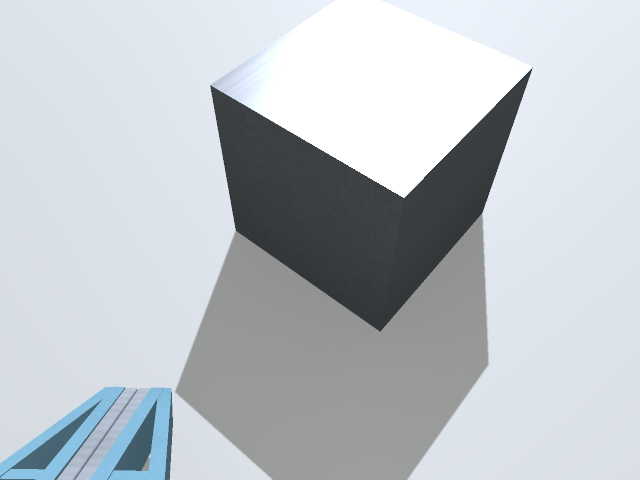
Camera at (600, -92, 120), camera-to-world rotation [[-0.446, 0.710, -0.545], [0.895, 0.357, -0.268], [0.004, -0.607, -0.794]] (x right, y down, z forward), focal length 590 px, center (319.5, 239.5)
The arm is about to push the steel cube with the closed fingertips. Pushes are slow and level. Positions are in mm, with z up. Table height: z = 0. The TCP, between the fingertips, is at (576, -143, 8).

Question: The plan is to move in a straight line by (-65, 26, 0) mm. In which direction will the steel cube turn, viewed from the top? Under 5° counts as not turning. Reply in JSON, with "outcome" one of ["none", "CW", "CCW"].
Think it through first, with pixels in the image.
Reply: The push goes from (139, 405) to (389, 221).
In the image, it goes mostly right.
The center of mass is at (366, 158). Projected to the push's height, it's at (362, 201).
The push's line passes below the center of mass.
Pushing right, below the center of mass, turns it counterclockwise.
Answer: {"outcome": "CCW"}

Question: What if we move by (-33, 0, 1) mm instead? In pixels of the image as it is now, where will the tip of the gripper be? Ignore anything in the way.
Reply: (226, 278)
